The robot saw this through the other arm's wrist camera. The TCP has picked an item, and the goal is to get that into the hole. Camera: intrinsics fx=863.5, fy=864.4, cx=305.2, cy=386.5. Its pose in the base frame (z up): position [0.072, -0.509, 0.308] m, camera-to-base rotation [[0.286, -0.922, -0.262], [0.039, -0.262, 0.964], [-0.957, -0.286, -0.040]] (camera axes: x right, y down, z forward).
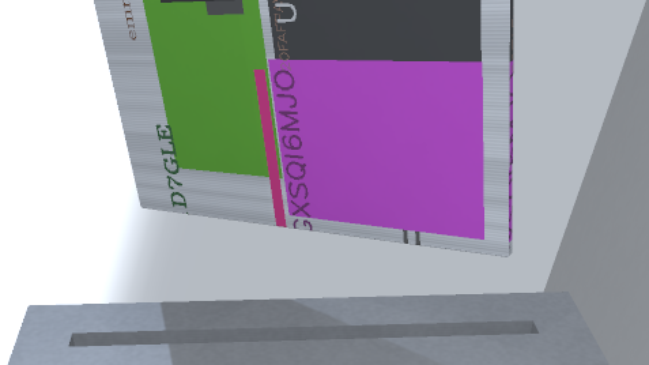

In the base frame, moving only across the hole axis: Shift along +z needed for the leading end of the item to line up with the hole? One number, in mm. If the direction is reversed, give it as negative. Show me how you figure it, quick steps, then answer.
Move right ≈ 0.6 mm, along [0.28, 0.04, -0.96]
Move farther from the camera ≈ -11.0 mm, along [0.37, 0.92, 0.14]
z: 0.6 × -0.96 + -11.0 × 0.14 = -2.1 mm
Final answer: -2.1
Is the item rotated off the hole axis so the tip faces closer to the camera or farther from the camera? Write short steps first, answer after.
If it were straight, the item would be seen about 62° from end-on
It's seen about 69° from end-on
Its tail end leans 69 - 62 = 7° farther from the camera, so its tip points closer to the camera
Final answer: Closer
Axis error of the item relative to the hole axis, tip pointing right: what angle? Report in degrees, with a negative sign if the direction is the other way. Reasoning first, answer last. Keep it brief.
Tip at (302, 228)
20 mm back along its center line: (281, 60)
If it were straight, that would be at (304, 64)
The difference has a component of 23.0 px left
At about 9.02 px/mm, that's 23.0 / 9.02 = 2.5 mm
Its tail end leans asin(2.5 / 20) = 7° that way, so its tip points right
Final answer: +7
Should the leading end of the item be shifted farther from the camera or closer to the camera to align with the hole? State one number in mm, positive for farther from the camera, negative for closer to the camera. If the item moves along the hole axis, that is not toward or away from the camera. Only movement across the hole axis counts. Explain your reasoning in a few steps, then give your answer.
Tip at (302, 228), hole at (306, 333)
Gap along the axis ≈ 8.1 mm
Pushed straight in, it lands at (302, 284)
Its miss has a component of 48.4 px farther from the camera
Scale that way ≈ 4.38 px/mm
Offset = 48.4 / 4.38 = 11.1 mm
Final answer: -11.1
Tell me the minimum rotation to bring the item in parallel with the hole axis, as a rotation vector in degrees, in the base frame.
[4, 7, -5]
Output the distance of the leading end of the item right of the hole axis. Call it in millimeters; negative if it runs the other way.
-0.6
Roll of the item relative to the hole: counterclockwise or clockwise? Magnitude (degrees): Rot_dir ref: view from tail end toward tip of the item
36 degrees clockwise
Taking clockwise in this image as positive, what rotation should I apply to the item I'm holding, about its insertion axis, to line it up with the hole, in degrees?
-36°
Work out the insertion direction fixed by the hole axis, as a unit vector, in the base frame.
[-0.89, 0.39, -0.24]
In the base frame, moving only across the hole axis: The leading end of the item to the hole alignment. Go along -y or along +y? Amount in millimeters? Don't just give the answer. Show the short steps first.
Move right ≈ 0.6 mm, along [0.28, 0.04, -0.96]
Move farther from the camera ≈ -11.0 mm, along [0.37, 0.92, 0.14]
y: 0.6 × 0.04 + -11.0 × 0.92 = -10.1 mm
Final answer: 10.1 mm -y
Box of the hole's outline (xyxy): [68, 320, 539, 346]
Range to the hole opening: 10.4 cm
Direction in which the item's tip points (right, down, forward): [0.12, 0.84, 0.53]
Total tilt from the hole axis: 10 degrees
